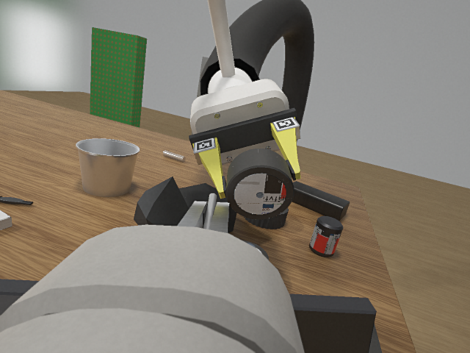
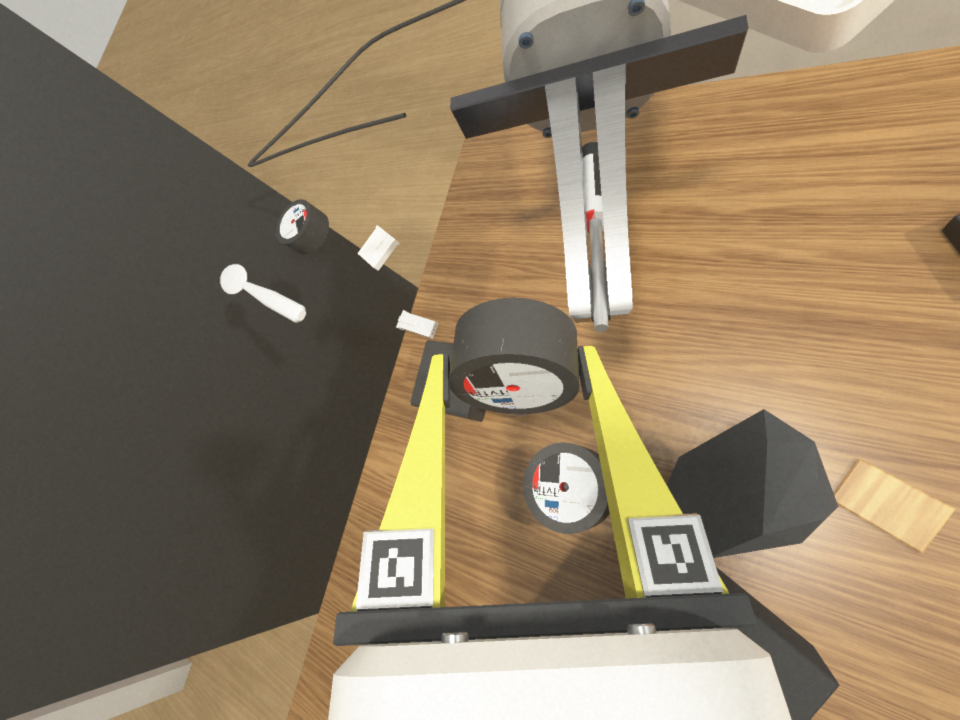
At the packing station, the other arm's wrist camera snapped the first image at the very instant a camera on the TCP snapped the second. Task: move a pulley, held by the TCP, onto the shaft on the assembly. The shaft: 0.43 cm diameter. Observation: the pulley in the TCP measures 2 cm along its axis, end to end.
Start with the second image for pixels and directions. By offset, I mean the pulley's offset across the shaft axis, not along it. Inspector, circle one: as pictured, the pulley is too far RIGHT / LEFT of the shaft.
Left

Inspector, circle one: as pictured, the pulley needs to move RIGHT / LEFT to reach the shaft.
Right

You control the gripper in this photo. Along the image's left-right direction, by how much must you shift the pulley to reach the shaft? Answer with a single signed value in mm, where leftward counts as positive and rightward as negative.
-26.9 mm

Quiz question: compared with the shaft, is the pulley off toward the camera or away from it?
Away from it
